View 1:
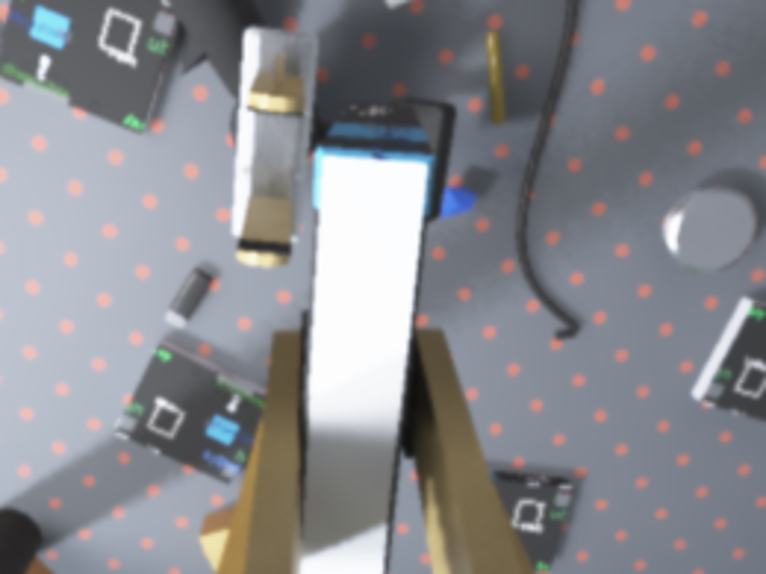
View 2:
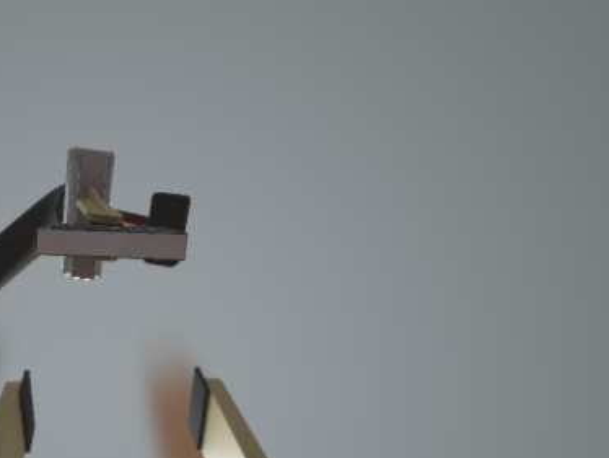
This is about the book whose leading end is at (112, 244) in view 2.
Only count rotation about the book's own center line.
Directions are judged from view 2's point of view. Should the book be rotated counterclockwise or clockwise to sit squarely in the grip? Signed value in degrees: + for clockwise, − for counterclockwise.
+4
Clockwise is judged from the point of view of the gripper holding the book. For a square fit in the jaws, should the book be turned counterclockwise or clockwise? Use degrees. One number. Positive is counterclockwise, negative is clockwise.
+4
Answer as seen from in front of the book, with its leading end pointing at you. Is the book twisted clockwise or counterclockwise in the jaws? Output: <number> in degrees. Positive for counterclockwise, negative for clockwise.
+4
